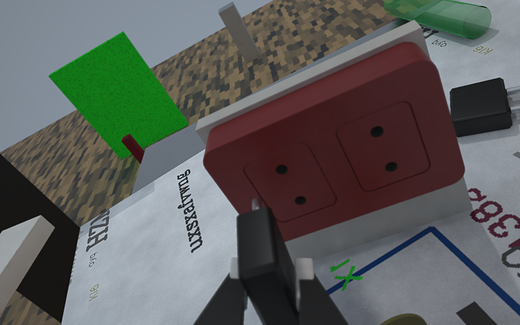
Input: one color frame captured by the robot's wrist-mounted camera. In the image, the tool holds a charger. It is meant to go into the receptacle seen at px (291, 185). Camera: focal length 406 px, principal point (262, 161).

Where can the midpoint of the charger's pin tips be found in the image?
(264, 218)
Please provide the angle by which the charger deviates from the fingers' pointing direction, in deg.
6°
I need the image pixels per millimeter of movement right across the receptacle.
2.3
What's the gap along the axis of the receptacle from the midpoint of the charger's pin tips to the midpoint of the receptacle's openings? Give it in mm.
11 mm
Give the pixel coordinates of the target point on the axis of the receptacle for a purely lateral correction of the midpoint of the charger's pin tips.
(292, 202)
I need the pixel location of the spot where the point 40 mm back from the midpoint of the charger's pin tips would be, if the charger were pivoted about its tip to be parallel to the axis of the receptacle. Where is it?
(263, 300)
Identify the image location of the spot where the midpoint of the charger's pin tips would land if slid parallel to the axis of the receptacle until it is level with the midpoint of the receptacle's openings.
(264, 201)
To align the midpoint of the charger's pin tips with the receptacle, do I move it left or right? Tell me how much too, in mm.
Right, 12 mm
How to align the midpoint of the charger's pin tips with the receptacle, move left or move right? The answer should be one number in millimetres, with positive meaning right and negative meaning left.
12
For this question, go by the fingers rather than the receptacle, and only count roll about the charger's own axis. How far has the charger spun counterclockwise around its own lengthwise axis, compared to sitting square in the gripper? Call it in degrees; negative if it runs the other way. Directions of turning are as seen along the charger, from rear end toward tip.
17
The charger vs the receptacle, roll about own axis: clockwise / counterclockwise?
Clockwise
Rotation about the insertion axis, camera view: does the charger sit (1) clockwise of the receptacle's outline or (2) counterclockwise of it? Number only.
1
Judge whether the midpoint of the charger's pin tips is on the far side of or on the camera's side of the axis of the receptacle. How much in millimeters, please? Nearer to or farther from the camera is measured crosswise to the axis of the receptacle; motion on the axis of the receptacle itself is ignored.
Far side, 8 mm
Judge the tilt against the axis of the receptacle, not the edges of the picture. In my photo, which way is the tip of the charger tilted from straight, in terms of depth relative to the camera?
Away from the camera
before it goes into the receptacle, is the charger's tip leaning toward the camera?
no
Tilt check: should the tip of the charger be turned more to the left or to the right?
right
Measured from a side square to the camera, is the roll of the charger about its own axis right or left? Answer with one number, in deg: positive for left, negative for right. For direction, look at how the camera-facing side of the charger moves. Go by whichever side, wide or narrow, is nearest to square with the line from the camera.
12
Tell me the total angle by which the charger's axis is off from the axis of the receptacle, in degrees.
7°
